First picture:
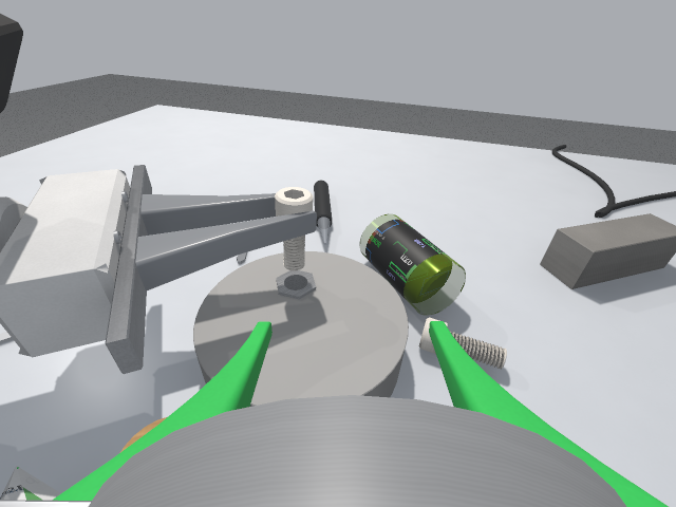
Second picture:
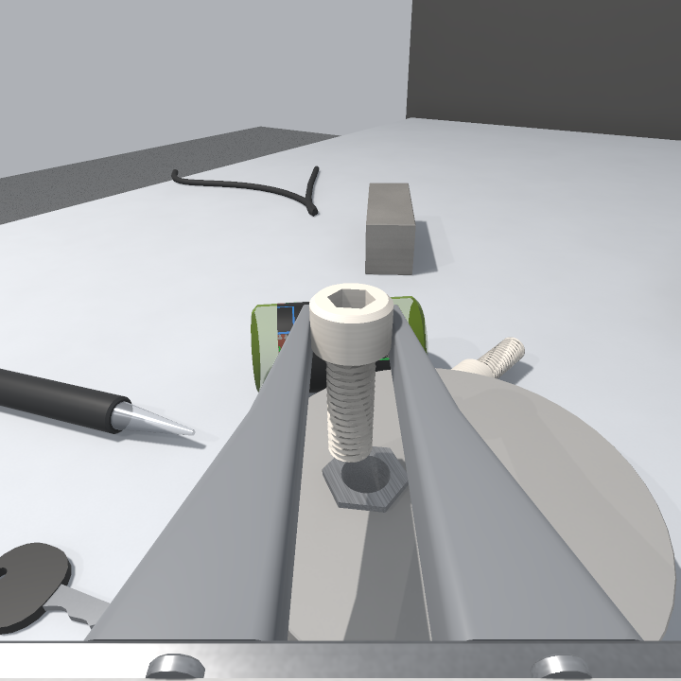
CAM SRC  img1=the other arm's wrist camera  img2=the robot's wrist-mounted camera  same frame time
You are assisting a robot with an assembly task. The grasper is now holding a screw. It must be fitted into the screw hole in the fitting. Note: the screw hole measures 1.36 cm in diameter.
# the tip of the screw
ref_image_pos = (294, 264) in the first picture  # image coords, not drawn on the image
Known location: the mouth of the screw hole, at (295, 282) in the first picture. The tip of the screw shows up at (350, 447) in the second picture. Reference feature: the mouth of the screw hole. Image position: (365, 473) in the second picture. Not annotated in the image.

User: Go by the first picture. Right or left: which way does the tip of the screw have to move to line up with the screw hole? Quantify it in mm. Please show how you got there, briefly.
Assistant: Tip at (294, 264), screw hole at (295, 282)
Gap along the axis ≈ 9.2 mm
Pushed straight in, it lands at (294, 277)
Its miss has a component of 0.8 px left
Scale that way ≈ 1.75 px/mm
Offset = 0.8 / 1.75 = 0.5 mm
So: Right, 0.5 mm

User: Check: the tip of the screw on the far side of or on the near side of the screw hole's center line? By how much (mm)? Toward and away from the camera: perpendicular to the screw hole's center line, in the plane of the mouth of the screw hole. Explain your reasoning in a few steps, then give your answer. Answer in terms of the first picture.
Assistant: The first picture: tip at (294, 264), screw hole at (295, 282)
The second picture: tip at (350, 447), screw hole at (365, 473)
Let g be the gap along the axis, d the offset away from the first picture's camera, and s the offset to the right in the first picture
s ≈ -0.5 mm
In the first picture it looks 9.7 mm out along the axis: 0.75 g + 0.66 d = 9.7
In the second picture it looks -4.3 mm across the axis (right is positive): -0.98 d + 0.2 s = -4.3
Solving: g = 9.2 mm, d = 4.3 mm
So: Far side, 4.3 mm
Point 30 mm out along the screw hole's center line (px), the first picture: (294, 238)
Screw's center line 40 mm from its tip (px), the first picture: (294, 201)
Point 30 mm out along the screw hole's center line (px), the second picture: (367, 387)
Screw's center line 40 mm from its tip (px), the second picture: (351, 314)
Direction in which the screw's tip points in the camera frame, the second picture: [0.00, 0.86, 0.51]
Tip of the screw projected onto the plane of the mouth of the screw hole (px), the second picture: (350, 471)
